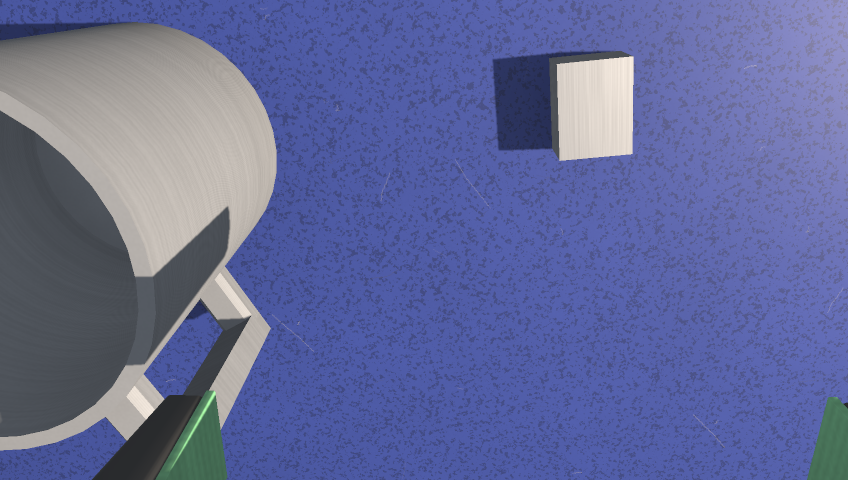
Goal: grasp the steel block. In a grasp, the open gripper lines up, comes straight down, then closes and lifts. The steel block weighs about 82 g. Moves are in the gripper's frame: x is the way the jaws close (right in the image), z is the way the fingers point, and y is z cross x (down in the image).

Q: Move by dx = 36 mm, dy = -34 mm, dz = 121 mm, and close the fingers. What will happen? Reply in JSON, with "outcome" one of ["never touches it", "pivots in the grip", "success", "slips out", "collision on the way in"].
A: {"outcome": "never touches it"}
